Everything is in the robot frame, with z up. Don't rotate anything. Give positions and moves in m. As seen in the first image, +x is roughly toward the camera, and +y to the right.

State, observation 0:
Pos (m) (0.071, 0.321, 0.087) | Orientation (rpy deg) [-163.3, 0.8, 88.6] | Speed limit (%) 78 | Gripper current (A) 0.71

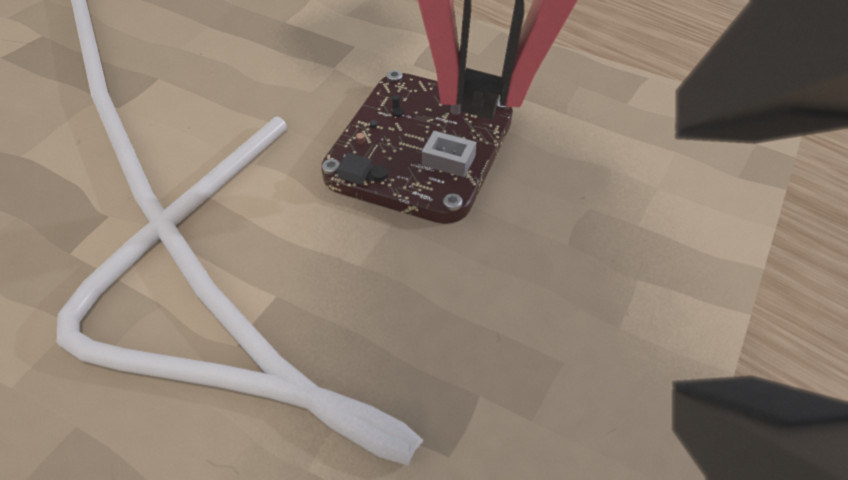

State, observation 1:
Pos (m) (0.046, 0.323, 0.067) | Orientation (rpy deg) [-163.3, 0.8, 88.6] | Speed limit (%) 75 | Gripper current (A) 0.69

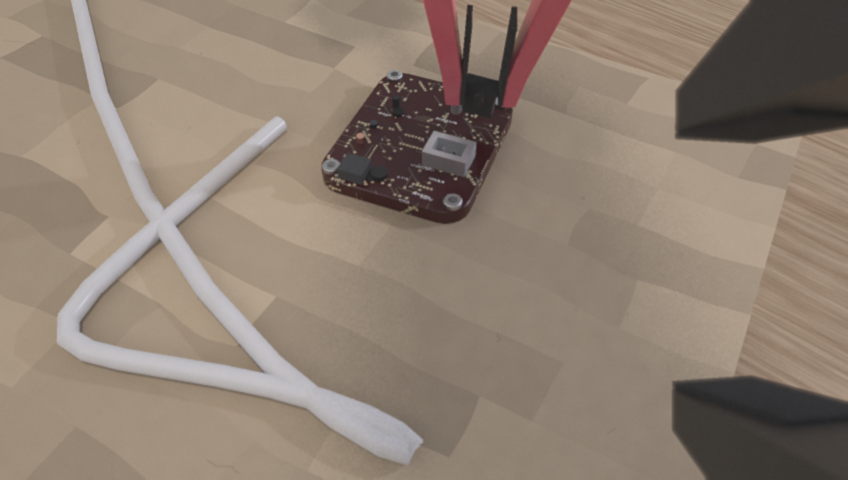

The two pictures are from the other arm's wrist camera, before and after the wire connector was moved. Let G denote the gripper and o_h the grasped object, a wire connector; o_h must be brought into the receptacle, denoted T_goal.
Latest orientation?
[-163.3, 0.8, 88.6]

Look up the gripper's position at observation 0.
(0.071, 0.321, 0.087)
